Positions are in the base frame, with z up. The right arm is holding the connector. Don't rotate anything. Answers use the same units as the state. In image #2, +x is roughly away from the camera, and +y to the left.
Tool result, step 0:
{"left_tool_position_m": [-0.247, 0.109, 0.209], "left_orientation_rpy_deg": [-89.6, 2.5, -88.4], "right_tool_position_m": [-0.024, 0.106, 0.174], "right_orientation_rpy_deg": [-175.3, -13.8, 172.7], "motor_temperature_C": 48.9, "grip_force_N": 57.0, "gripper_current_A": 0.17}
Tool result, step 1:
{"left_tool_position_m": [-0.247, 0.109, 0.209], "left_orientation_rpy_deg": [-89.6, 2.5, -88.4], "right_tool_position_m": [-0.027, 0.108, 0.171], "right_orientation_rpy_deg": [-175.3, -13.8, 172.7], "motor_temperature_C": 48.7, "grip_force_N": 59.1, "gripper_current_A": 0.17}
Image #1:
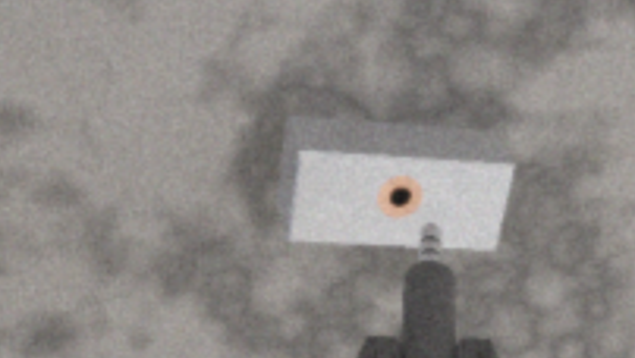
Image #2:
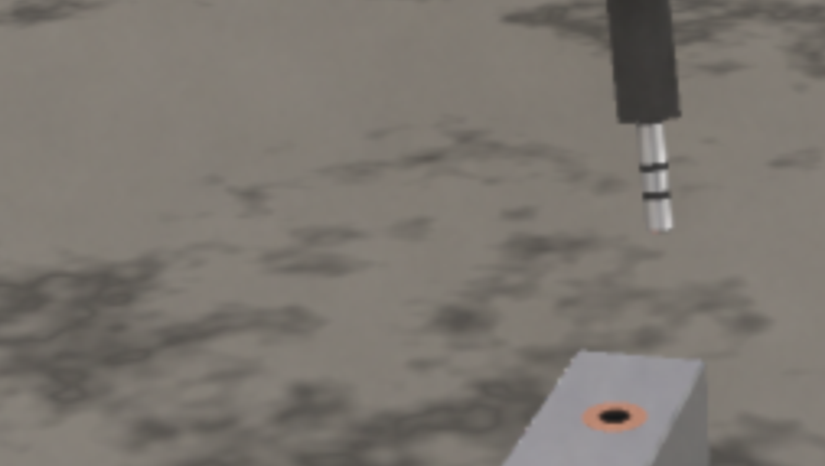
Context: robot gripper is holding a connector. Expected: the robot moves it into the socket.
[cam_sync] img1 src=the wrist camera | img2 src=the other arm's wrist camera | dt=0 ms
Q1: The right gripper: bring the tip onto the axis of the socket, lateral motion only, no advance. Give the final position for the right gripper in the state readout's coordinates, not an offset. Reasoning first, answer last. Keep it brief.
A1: Now at [-0.027, 0.108, 0.171]
Move by [0.000, 0.007, 0.000]
x: -0.027 + 0.000 = -0.027
y: 0.108 + 0.007 = 0.115
z: 0.171 + 0.000 = 0.171
Final answer: [-0.027, 0.115, 0.171]
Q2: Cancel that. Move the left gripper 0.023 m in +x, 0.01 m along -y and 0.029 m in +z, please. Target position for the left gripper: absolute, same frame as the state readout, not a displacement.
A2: [-0.224, 0.099, 0.238]
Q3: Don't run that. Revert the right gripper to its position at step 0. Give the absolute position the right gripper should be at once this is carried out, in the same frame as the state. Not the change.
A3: [-0.024, 0.106, 0.174]
